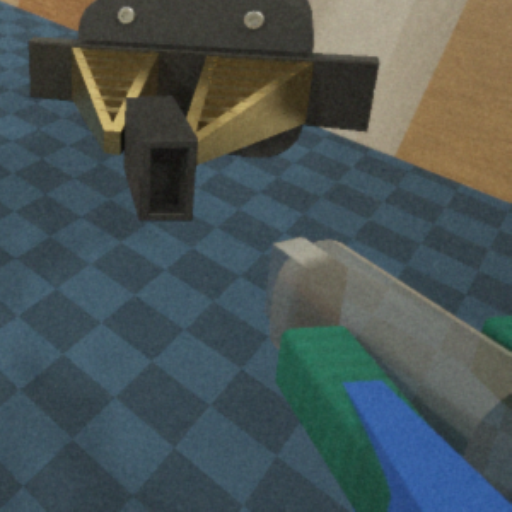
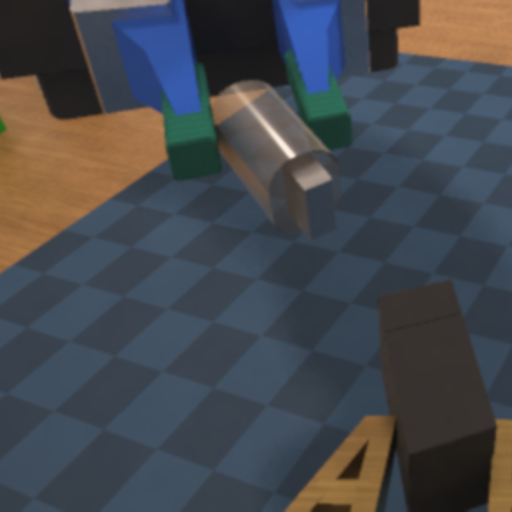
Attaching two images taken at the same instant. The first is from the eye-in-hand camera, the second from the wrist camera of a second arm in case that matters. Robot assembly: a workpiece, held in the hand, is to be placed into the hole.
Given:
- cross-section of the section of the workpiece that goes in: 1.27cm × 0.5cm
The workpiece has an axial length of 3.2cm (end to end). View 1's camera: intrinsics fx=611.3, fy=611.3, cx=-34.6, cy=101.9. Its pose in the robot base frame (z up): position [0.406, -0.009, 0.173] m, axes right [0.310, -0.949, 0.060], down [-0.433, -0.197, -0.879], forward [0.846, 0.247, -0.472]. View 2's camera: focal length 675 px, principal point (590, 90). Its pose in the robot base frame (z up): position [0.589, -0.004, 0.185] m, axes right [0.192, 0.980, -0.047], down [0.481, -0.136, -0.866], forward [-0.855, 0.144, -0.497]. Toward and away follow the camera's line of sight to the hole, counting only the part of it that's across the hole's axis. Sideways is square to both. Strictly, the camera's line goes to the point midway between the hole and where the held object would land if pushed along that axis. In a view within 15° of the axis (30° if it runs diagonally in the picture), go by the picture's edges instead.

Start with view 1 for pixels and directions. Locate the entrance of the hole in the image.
(168, 182)

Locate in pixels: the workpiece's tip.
(281, 275)

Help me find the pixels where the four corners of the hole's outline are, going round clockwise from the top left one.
(151, 149), (188, 148), (183, 214), (148, 214)

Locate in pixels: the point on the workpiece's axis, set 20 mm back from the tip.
(402, 370)

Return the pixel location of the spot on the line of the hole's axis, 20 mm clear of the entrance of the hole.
(192, 239)

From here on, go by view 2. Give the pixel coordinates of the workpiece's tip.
(321, 210)

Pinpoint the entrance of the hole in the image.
(415, 326)

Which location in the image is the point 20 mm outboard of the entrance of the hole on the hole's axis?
(392, 233)

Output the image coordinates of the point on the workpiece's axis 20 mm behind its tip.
(272, 151)

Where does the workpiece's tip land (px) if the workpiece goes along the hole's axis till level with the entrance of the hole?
(339, 346)

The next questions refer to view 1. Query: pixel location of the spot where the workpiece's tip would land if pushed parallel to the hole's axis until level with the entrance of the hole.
(225, 182)

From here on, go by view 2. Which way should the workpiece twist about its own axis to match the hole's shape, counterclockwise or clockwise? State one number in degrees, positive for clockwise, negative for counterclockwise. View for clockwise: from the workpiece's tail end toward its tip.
0

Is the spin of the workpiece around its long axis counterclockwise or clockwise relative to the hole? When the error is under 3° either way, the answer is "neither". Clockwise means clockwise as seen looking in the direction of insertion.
neither

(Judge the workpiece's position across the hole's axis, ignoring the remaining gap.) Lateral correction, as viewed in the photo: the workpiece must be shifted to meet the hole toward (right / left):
Right

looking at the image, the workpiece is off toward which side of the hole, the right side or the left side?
the left side

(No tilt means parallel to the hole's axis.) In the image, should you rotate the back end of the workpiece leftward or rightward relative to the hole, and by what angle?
Rightward, 21°

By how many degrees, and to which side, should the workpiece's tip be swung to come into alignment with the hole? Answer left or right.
21 degrees, left

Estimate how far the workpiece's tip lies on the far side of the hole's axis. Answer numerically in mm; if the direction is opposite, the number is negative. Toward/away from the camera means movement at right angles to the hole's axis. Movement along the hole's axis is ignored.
-0.6

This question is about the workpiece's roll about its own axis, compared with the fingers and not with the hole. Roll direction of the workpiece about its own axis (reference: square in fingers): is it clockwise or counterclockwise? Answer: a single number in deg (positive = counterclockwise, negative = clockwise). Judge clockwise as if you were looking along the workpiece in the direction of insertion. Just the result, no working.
0

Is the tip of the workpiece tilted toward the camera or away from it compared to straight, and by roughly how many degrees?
Away from the camera, 2°

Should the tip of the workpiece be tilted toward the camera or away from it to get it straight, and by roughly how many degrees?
Toward the camera, 2°
